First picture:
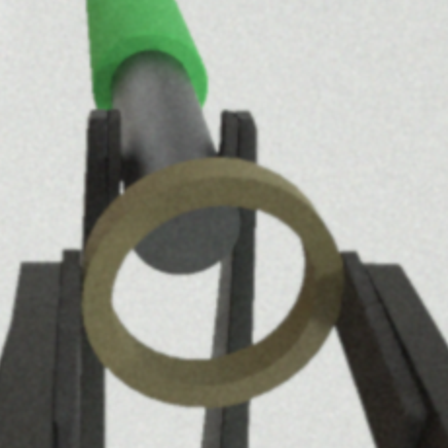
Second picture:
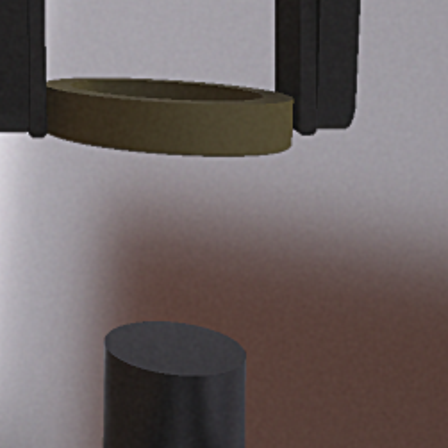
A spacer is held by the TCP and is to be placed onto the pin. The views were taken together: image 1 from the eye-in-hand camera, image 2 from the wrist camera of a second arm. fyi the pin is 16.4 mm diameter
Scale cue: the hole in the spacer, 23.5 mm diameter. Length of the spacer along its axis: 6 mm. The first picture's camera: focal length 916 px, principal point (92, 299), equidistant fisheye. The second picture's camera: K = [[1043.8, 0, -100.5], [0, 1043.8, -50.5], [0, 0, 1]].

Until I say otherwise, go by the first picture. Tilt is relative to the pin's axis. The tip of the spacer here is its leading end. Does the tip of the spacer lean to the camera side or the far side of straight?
It leans to the far side, by 2.2°.
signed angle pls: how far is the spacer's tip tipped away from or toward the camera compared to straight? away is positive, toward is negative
+2.2°
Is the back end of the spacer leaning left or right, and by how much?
Right, 2.4°
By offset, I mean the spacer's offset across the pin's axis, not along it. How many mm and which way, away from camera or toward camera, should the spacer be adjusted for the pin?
6 mm away from the camera.
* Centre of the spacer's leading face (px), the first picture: (207, 275)
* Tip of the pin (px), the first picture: (184, 227)
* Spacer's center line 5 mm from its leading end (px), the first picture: (214, 297)
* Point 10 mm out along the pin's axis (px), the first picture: (192, 262)
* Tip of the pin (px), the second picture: (173, 346)
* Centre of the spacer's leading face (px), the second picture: (163, 136)
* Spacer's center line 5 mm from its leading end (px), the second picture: (164, 96)
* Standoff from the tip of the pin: 24 mm
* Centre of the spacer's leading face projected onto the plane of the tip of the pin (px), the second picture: (161, 326)
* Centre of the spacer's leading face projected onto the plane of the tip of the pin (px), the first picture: (185, 187)
